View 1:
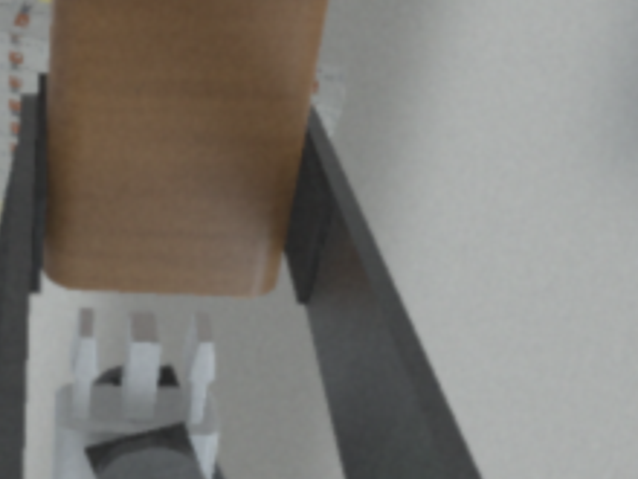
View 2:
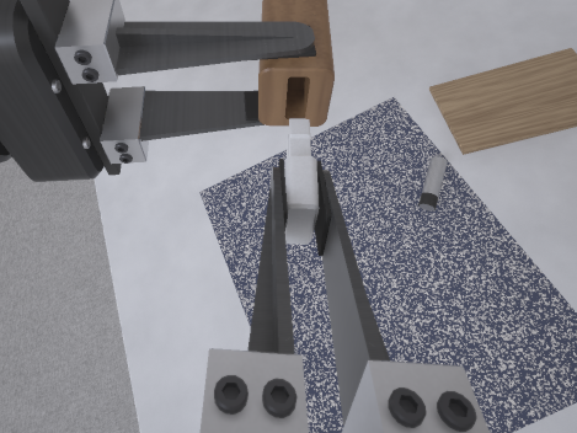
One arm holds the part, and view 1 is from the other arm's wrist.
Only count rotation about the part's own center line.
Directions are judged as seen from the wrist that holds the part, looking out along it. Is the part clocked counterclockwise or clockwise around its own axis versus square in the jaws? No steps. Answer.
Counterclockwise
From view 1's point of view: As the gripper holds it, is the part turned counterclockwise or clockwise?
Clockwise
